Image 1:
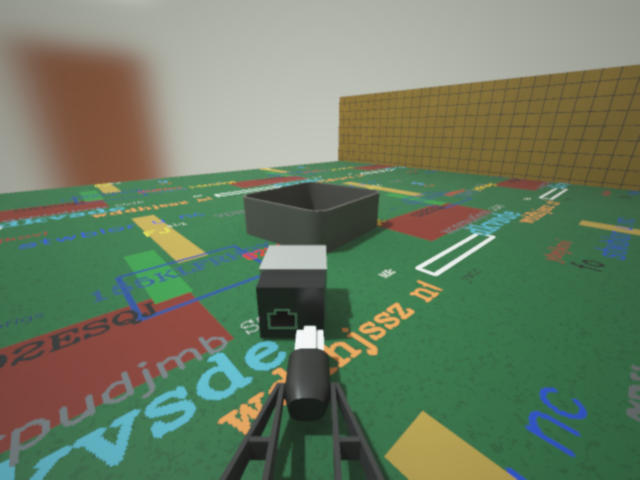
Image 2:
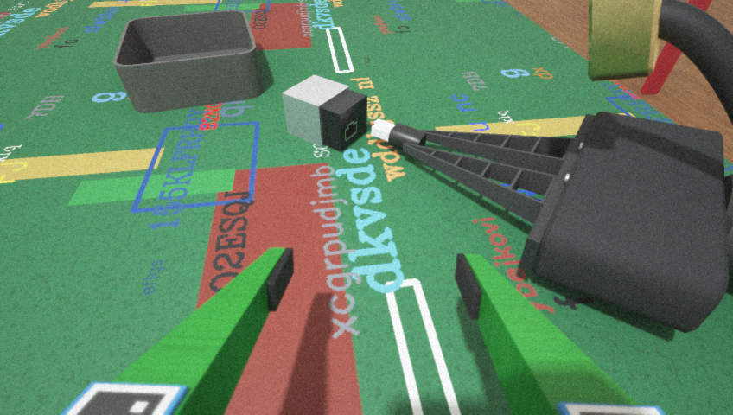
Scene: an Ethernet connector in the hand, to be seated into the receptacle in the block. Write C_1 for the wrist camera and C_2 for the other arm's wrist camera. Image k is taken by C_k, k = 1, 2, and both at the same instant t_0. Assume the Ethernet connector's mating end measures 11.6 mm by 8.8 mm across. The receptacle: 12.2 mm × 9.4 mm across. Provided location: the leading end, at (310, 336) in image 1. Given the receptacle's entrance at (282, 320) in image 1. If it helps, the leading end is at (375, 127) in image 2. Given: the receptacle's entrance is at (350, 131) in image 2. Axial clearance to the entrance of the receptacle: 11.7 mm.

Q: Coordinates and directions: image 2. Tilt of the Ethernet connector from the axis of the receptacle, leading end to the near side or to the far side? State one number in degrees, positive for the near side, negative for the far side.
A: 0
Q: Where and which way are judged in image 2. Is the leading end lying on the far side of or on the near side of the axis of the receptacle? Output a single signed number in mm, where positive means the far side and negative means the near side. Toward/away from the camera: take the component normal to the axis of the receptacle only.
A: +10.9
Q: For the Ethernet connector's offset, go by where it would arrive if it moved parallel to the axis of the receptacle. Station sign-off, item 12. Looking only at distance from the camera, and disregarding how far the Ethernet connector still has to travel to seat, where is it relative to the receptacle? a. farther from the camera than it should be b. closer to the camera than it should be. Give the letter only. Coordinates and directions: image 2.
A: a
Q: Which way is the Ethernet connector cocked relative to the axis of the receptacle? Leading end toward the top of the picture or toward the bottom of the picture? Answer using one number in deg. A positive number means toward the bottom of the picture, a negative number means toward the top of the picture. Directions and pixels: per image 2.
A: 0
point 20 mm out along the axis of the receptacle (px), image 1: (276, 349)
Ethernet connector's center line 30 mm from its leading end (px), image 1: (307, 392)
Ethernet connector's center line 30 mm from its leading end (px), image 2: (413, 140)
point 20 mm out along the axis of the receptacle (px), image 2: (375, 140)
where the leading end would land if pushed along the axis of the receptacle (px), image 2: (362, 122)
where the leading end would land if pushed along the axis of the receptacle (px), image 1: (311, 320)
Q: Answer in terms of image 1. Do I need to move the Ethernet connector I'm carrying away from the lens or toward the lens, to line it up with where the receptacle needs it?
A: I need to move it away from the lens.
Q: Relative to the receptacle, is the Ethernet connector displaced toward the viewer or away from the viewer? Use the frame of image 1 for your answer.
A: Toward the viewer
